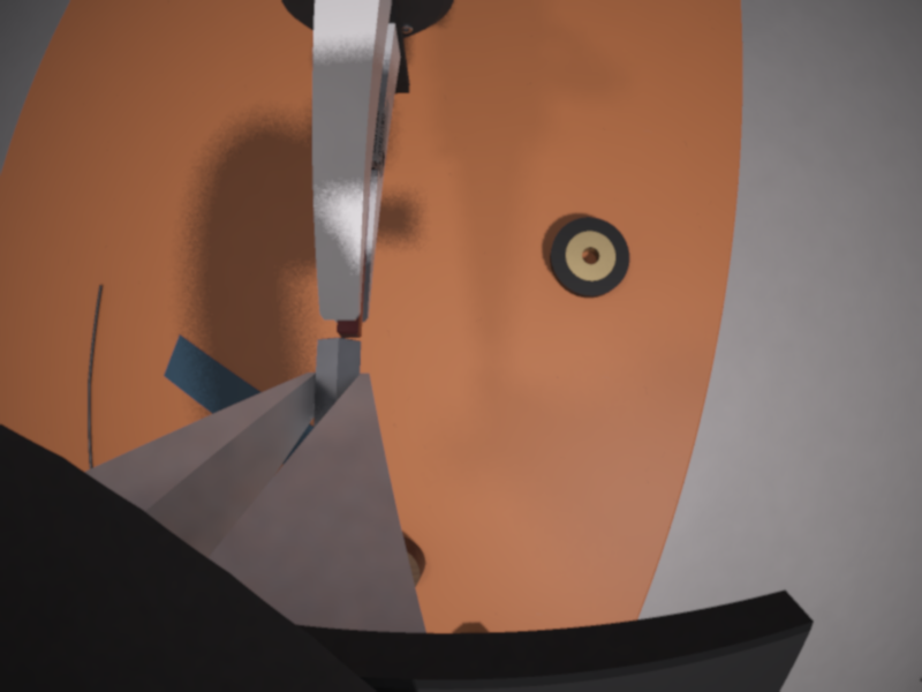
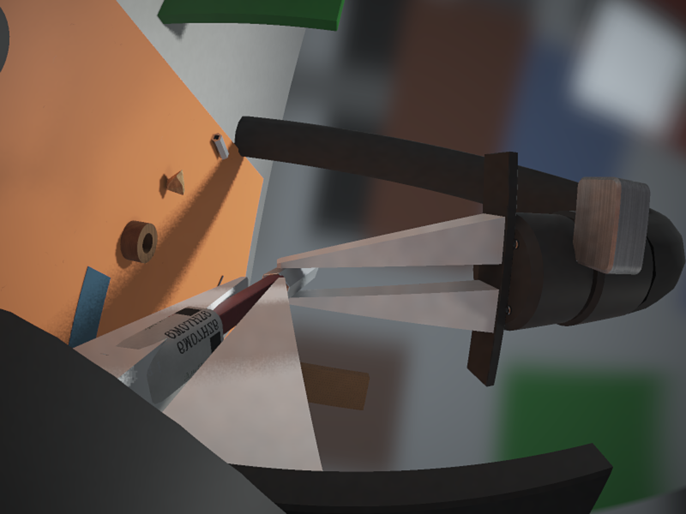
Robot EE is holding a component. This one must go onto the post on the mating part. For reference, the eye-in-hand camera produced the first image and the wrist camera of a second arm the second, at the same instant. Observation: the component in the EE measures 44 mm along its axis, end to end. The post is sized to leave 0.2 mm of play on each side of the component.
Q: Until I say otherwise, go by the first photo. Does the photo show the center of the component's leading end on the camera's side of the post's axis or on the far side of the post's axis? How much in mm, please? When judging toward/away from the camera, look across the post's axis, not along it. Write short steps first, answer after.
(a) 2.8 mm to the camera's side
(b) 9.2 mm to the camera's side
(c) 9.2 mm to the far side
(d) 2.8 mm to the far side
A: The first photo: leading end at (339,342), post at (349,336)
The second photo: leading end at (273,288), post at (277,282)
Let g be the gap along the axis, d the offset away from the first photo's camera, and s the offset to the right in the first photo
s ≈ -2.6 mm
In the first photo it looks 1.9 mm out along the axis: 0.98 g + 0.22 d = 1.9
In the second photo it looks -2.6 mm out along the axis: 0.45 g - 0.83 d + 0.33 s = -2.6
Solving: g = 1.3 mm, d = 2.8 mm
Answer: d

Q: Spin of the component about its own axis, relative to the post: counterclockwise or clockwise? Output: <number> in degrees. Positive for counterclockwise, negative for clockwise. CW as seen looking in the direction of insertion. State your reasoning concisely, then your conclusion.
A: Across its leading end, its midline runs from (320,343) to (359,340)
Matched to the post, that would run from (317,342) to (362,342)
So it's rolled about 20° counterclockwise
Answer: +20
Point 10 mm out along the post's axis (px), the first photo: (347,370)
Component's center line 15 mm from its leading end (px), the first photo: (337,393)
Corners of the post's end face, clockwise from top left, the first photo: (338,333), (356,333), (359,338), (342,338)
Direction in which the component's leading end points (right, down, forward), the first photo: [0.00, -0.98, 0.20]
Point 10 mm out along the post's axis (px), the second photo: (285,276)
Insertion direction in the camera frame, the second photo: [-0.21, 0.18, -0.96]
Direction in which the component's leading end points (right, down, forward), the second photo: [-0.21, 0.18, -0.96]
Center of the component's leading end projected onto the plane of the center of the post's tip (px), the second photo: (272,289)
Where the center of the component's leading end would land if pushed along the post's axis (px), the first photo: (340,337)

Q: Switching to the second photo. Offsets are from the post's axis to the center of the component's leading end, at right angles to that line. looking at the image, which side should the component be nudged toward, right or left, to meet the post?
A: right
